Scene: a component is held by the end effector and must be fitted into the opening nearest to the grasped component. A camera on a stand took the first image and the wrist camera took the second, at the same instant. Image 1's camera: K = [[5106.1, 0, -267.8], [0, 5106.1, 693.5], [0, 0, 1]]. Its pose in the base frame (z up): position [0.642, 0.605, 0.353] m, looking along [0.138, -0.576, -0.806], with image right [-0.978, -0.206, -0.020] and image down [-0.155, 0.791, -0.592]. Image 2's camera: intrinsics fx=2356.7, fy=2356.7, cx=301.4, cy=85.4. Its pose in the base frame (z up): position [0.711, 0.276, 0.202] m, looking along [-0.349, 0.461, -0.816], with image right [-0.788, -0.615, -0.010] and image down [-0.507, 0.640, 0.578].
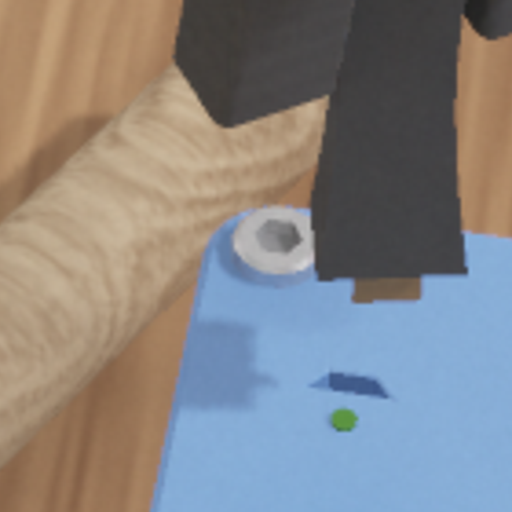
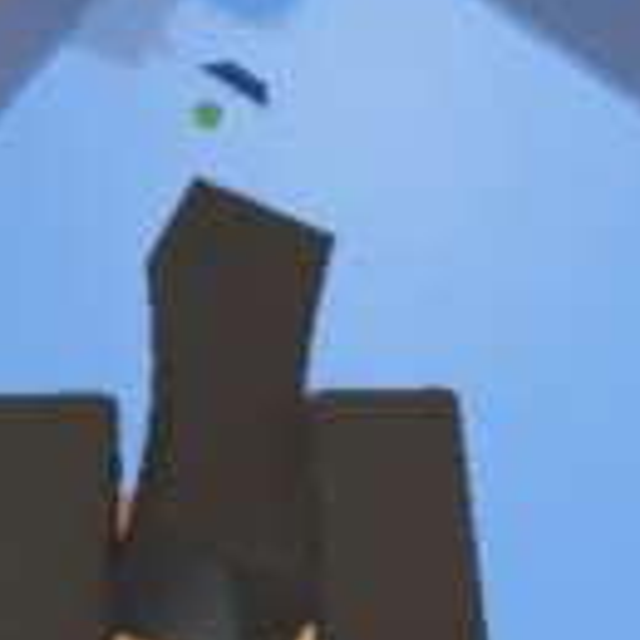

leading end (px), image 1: [386, 296]
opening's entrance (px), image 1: [350, 382]
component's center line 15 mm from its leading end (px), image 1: [391, 145]
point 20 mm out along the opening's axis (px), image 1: [372, 202]
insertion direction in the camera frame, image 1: [0.02, 0.59, 0.81]
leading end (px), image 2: [244, 202]
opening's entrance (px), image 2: [240, 81]
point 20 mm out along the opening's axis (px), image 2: [230, 253]
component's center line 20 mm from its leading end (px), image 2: [229, 375]
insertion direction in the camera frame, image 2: [0.01, -0.58, 0.82]
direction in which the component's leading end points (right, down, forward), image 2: [0.03, -0.51, 0.86]
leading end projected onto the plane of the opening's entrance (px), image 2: [248, 105]
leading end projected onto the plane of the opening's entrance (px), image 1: [372, 399]
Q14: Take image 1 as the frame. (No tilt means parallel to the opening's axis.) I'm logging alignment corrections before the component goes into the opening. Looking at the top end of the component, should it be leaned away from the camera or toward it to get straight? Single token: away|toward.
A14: toward
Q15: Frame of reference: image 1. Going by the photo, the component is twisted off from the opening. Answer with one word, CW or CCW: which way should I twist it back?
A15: CW
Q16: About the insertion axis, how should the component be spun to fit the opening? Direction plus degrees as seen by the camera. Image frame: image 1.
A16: CW 11.4°
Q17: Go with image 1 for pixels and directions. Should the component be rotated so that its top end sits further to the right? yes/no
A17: yes
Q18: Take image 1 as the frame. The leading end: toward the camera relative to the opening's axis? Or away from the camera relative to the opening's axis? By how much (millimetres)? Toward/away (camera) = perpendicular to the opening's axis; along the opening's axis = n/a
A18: toward, 1.4 mm
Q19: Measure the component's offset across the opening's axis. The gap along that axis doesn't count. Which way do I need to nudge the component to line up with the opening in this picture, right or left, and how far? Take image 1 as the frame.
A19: Left, 1.8 mm
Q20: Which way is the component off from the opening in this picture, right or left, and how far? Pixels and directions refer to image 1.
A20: Right, 1.8 mm
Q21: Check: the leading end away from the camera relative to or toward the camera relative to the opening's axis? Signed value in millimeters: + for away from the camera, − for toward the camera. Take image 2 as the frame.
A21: 2.1
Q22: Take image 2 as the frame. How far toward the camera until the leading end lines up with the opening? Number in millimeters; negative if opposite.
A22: 2.1
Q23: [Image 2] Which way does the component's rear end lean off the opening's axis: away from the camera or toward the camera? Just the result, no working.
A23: toward
